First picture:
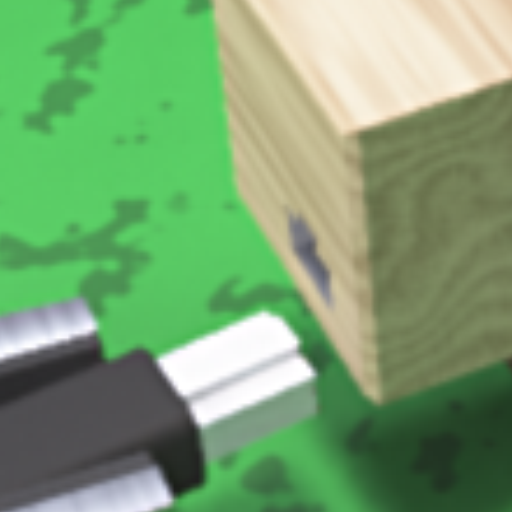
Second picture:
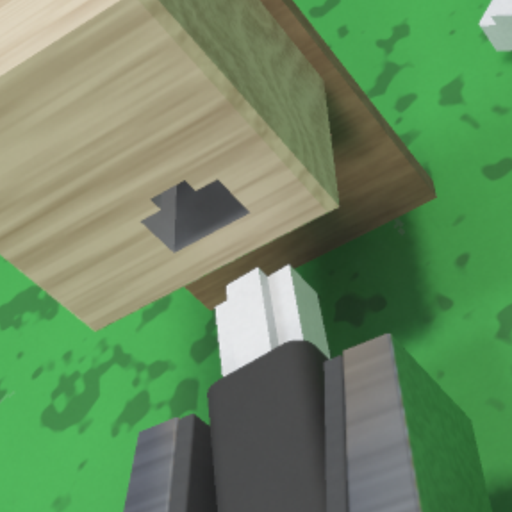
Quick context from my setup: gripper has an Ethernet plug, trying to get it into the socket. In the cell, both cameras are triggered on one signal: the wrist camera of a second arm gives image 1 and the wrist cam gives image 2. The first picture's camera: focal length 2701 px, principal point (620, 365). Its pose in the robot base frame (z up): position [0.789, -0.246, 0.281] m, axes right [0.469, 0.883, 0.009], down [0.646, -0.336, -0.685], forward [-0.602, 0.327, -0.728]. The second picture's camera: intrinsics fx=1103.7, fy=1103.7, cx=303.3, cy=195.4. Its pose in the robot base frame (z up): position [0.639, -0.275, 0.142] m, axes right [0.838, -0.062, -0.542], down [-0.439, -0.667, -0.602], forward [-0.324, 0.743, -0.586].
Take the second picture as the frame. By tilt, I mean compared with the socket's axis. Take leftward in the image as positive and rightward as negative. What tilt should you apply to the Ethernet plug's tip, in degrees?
-4°
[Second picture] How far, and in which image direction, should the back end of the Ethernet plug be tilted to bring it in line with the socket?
4° to the left
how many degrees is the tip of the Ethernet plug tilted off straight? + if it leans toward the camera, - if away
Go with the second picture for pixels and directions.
-3°
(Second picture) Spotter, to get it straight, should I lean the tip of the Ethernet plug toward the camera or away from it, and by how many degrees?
Toward the camera, 3°
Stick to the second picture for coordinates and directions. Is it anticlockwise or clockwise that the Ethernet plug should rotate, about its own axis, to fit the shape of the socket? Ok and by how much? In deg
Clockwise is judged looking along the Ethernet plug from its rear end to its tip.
0°
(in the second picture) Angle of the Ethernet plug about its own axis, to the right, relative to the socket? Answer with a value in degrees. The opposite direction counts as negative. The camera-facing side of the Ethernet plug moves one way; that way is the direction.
0
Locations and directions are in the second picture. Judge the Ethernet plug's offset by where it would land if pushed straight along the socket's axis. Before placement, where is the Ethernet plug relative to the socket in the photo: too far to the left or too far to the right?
It's too far to the right.
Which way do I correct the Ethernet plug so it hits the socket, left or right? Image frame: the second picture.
left
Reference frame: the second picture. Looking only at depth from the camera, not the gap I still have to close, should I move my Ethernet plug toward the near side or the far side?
Toward the near side.
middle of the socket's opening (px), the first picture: (309, 259)
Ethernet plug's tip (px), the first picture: (293, 362)
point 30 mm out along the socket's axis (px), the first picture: (56, 348)
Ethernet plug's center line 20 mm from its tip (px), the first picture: (136, 431)
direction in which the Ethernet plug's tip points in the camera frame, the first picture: [0.84, -0.39, 0.37]
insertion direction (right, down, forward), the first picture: [0.88, -0.34, 0.33]
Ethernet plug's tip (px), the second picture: (265, 298)
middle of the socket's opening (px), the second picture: (195, 217)
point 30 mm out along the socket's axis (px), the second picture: (192, 411)
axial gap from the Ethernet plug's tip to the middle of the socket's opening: 3.6 mm
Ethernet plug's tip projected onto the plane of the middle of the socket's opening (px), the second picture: (265, 278)
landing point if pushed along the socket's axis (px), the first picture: (321, 351)
